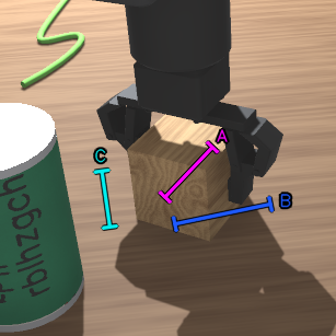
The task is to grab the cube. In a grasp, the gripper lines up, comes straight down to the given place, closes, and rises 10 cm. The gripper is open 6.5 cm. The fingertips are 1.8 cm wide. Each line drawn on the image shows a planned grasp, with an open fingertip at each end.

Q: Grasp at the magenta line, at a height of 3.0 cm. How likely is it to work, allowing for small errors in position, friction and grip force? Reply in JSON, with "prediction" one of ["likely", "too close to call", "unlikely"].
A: {"prediction": "likely"}
